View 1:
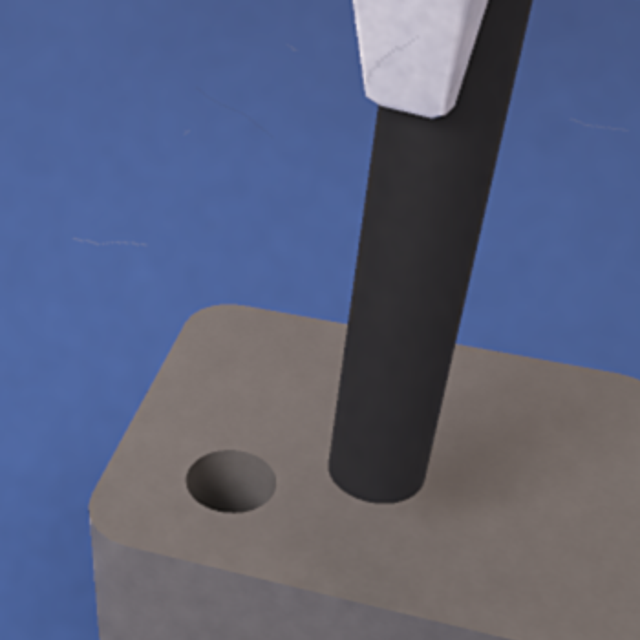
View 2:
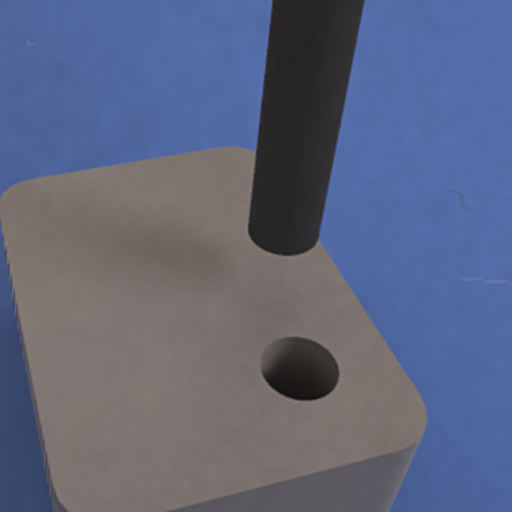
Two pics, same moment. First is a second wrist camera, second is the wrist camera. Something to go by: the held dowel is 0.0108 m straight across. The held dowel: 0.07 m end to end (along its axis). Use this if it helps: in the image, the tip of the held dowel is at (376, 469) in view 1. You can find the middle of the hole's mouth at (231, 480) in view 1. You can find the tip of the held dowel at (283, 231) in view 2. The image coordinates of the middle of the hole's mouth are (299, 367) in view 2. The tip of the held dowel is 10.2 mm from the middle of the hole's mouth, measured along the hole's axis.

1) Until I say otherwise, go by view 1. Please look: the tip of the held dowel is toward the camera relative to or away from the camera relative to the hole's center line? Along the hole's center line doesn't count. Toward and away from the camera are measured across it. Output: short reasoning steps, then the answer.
View 1: tip at (376, 469), hole at (231, 480)
View 2: tip at (283, 231), hole at (299, 367)
Let g be the gap along the axis, d the offset away from view 1's camera, and s the offset to the right in view 1
s ≈ 16.7 mm
In view 1 it looks 2.0 mm out along the axis: 0.72 g + 0.69 d - 0.06 s = 2.0
In view 2 it looks 19.3 mm out along the axis: 0.62 g - 0.53 d + 0.58 s = 19.3
Solving: g = 10.2 mm, d = -6.3 mm
Final answer: toward

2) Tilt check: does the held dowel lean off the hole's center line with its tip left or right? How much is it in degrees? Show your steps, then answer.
Tip at (376, 469)
30 mm back along its center line: (419, 231)
If it were straight, that would be at (417, 233)
The difference has a component of 2.3 px right
At about 11.03 px/mm, that's 2.3 / 11.03 = 0.2 mm
Its top leans asin(0.2 / 30) = 0° that way
Final answer: 0 degrees

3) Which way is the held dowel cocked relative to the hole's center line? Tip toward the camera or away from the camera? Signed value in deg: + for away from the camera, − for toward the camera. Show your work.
If it were straight, the held dowel would be seen about 47° from end-on
It's seen about 48° from end-on
Its top leans 48 - 47 = 1° away from the camera, so its tip points toward the camera
Final answer: -1
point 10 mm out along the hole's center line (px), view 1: (233, 419)
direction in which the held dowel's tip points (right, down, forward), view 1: [-0.01, 0.76, 0.65]
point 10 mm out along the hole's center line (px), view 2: (309, 322)
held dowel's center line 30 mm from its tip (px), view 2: (309, 57)
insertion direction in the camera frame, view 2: [0.00, 0.76, 0.66]
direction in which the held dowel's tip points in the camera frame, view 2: [0.02, 0.76, 0.65]
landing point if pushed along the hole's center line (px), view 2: (275, 277)
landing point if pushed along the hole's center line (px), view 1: (365, 532)
